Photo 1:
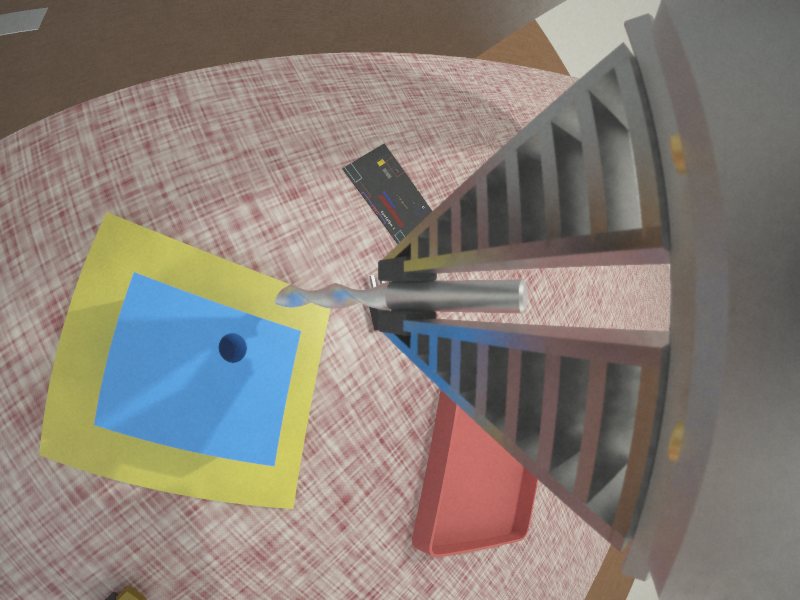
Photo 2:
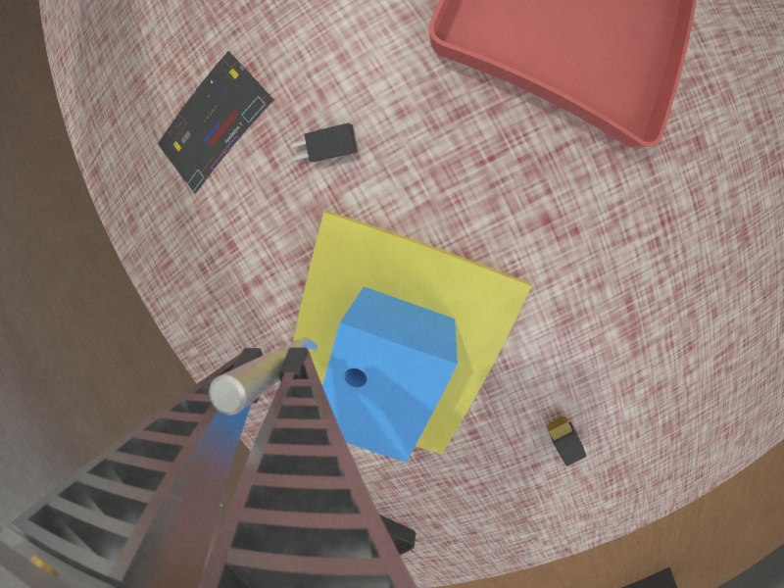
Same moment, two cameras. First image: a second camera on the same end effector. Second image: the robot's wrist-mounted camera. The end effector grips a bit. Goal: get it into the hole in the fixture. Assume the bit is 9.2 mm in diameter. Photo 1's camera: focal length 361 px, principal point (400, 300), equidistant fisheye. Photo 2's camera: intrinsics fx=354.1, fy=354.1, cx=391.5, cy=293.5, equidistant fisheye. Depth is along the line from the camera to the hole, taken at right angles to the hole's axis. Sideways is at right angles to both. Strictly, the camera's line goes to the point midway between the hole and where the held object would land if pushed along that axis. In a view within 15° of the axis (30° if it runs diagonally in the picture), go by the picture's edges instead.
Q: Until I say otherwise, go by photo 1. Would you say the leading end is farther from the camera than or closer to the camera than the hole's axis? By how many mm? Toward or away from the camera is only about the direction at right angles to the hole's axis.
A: 26.2 mm farther
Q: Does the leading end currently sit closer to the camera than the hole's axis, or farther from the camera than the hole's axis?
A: farther
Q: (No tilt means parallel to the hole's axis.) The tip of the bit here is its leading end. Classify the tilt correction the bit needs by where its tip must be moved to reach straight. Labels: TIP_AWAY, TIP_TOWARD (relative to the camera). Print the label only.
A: TIP_AWAY
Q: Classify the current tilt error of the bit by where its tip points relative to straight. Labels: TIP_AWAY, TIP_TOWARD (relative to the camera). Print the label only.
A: TIP_TOWARD
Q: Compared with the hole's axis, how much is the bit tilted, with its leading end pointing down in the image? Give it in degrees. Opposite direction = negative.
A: -16.1
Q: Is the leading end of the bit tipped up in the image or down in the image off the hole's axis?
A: up
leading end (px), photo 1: (281, 295)
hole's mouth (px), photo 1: (232, 347)
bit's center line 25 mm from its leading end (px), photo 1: (326, 295)
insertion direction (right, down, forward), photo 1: [-0.62, 0.17, 0.77]
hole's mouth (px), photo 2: (355, 378)
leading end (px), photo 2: (309, 344)
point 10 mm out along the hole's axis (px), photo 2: (350, 389)
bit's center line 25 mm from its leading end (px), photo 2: (297, 351)
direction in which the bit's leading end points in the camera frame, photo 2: [-0.03, 0.02, 1.00]
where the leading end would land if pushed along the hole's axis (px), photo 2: (313, 339)
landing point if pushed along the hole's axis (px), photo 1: (277, 297)
